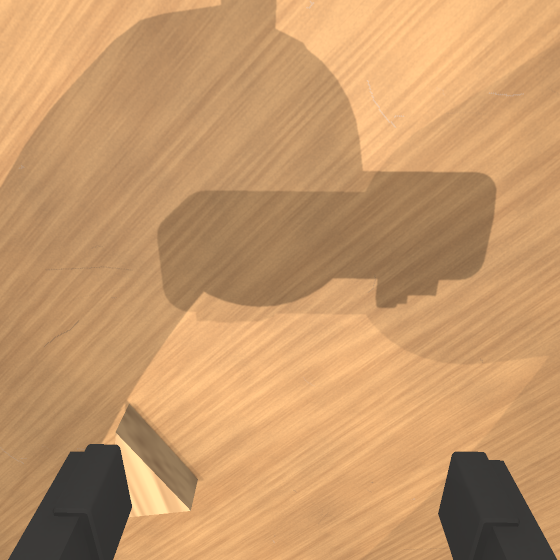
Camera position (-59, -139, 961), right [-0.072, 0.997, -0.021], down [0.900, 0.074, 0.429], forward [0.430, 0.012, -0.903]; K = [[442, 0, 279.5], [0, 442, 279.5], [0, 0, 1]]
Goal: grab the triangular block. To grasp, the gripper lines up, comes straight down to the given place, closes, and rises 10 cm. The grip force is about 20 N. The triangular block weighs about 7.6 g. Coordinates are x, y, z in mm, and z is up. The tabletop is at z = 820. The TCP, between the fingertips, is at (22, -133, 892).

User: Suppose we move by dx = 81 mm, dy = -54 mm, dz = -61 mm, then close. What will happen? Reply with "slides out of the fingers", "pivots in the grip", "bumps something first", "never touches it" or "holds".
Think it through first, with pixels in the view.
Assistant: Open fingertips: (61, 484) and (226, 487)
Their height above the table: 11 mm
Way in: clear.
The fingers overlap it by 5 mm from their tips.
Width at the pads: 32 mm
Once gripped, the pads press on it about 5° from head-on.
Weight: about 7.6 g
Center of mass: (146, 473), 5 mm horizontally from the middle of where it's gripped
The pads can hold that.
Answer: holds
